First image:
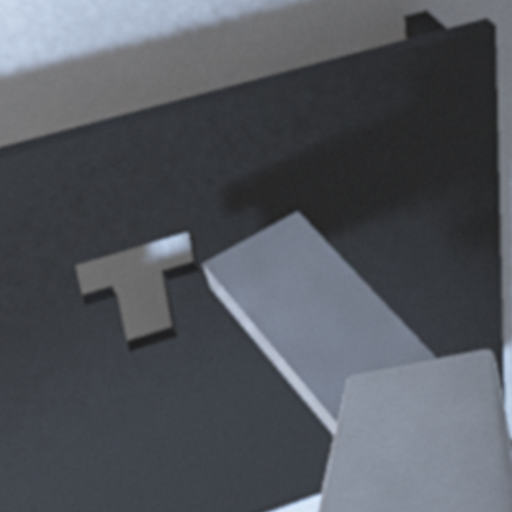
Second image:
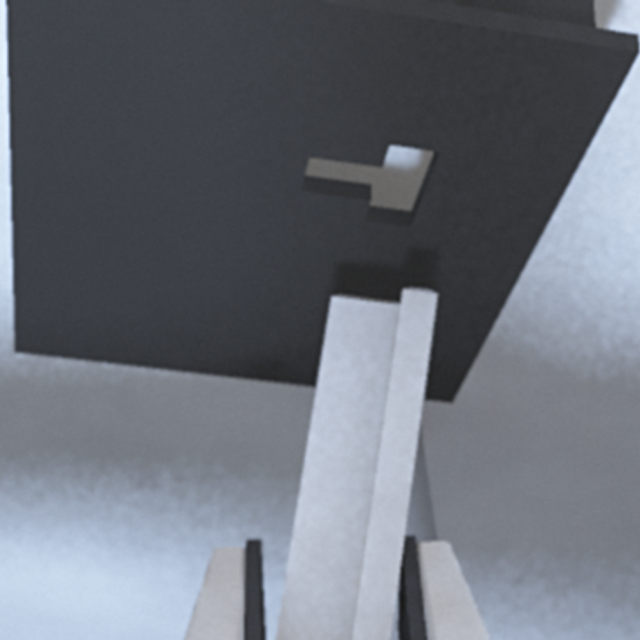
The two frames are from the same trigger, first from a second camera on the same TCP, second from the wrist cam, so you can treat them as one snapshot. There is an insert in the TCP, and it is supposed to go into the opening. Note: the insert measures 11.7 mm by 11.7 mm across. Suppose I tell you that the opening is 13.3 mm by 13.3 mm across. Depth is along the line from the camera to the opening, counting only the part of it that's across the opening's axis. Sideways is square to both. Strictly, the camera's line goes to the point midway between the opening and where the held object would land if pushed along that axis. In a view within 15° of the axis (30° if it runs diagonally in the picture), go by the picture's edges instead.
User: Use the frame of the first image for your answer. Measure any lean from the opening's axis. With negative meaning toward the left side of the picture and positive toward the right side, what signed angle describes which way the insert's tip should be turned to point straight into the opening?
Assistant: +4°
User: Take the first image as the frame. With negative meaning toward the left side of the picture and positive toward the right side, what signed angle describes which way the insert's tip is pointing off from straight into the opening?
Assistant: -4°
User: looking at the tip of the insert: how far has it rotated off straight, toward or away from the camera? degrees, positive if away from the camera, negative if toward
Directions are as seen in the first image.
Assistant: -8°
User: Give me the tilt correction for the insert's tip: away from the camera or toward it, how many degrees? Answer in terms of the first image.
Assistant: Away from the camera, 8°
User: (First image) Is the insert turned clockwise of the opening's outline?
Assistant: No.
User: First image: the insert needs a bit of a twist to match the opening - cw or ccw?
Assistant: cw
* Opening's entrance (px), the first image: (144, 297)
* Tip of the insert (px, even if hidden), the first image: (259, 271)
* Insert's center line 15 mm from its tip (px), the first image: (329, 350)
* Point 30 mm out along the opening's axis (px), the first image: (240, 453)
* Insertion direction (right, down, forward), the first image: [-0.45, -0.53, 0.72]
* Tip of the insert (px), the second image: (383, 305)
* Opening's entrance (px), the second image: (365, 183)
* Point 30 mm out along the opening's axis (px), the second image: (360, 425)
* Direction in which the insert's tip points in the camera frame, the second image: [0.15, -0.93, 0.35]
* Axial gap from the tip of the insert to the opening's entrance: 8.1 mm
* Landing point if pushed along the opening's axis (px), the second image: (384, 247)
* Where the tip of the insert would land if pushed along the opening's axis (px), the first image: (233, 235)
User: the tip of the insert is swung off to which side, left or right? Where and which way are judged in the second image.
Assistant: right
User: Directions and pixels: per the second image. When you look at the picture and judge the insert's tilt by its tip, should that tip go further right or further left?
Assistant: The tip should go further left.
